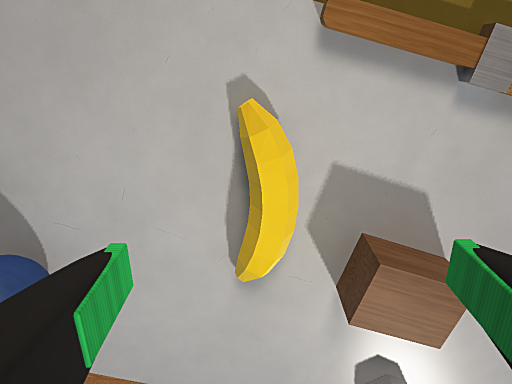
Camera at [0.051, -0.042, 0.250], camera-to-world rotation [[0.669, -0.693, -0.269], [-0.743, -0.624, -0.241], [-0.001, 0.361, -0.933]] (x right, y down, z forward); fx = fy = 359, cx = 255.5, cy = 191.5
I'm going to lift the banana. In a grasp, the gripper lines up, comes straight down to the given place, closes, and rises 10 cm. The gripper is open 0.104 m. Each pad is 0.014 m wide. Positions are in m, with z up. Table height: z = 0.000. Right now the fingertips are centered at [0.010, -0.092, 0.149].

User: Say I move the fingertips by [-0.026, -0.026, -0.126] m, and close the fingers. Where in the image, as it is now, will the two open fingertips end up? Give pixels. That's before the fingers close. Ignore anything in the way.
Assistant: [199, 210] and [349, 208]

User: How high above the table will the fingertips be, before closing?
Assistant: 0.022 m

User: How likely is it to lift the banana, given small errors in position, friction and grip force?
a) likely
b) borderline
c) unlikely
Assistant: b

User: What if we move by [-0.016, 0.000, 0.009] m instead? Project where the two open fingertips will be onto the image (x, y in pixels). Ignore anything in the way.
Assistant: [92, 312] and [420, 308]

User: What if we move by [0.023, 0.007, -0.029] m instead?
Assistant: [175, 173] and [448, 170]

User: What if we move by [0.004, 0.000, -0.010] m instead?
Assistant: [147, 241] and [445, 237]
